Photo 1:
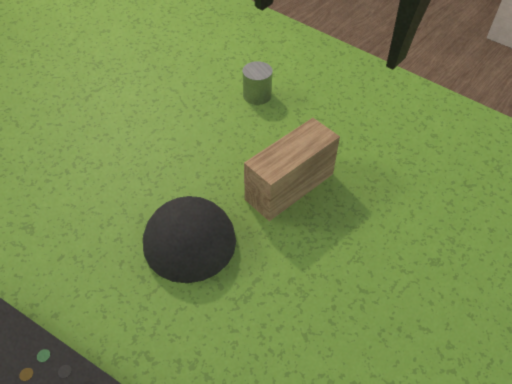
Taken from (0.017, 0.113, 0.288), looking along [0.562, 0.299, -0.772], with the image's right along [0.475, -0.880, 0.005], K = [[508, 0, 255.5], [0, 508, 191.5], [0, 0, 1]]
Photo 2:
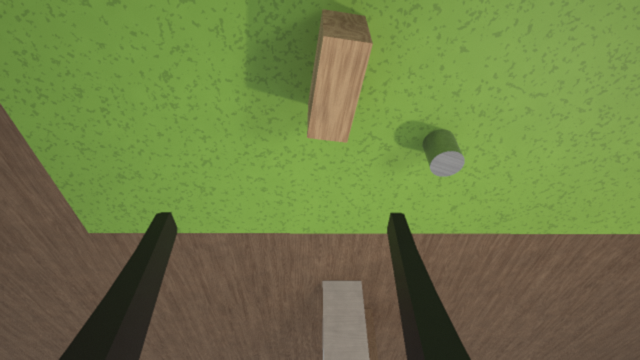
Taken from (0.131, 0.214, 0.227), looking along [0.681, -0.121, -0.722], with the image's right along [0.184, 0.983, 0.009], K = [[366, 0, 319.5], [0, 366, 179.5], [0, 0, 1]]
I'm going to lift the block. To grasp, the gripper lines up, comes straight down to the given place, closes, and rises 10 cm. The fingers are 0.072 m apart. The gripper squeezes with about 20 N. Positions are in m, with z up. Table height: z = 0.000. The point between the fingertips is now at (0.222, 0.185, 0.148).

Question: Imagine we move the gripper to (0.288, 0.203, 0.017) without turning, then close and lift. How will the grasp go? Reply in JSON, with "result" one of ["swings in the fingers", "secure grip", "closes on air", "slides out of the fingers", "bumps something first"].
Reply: {"result": "closes on air"}

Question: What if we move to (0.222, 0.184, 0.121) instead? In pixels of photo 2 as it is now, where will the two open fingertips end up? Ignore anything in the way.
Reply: (191, 167) and (375, 167)

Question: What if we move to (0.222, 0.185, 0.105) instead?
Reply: (202, 141) and (373, 141)
